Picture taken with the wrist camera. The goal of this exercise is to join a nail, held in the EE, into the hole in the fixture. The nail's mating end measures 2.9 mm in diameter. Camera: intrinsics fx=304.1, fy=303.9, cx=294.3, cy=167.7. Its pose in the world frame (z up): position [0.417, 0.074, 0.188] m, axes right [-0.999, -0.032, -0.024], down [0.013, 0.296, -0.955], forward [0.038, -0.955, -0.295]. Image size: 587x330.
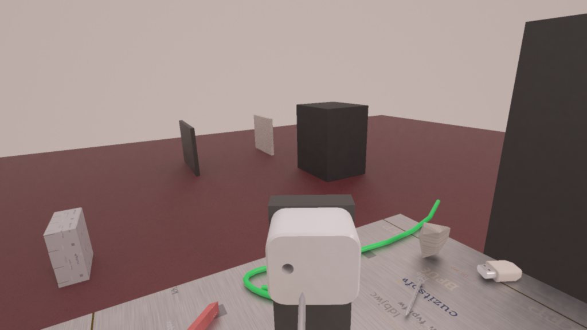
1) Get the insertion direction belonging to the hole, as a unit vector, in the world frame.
[0.01, -1.00, 0.00]

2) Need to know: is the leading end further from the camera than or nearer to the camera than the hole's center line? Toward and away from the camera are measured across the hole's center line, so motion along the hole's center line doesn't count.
Further

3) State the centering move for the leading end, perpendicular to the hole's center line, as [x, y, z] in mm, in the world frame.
[6.9, 0.0, 4.9]

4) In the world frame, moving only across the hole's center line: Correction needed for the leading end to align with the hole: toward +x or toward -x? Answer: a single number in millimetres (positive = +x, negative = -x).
+6.9

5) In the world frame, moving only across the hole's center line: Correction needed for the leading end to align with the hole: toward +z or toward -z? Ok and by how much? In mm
4.9 mm +z

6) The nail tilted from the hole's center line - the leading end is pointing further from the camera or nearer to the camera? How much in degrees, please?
3° nearer
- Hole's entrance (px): (287, 269)
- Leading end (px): (302, 292)
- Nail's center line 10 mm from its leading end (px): (301, 310)
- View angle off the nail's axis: 43°
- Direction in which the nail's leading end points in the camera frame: [0.04, -0.35, 0.94]

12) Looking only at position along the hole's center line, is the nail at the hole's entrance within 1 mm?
No
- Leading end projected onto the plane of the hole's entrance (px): (302, 277)
